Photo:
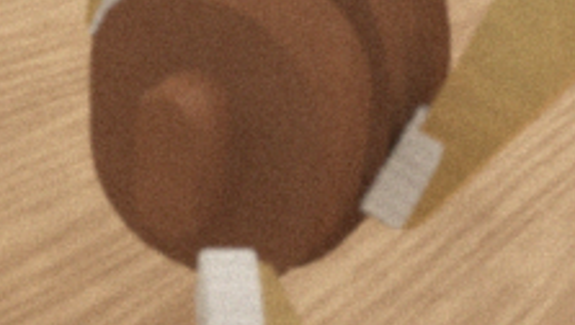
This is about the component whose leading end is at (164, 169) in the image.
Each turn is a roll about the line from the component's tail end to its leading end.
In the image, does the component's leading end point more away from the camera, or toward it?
Toward
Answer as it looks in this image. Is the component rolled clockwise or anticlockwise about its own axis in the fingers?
Anticlockwise
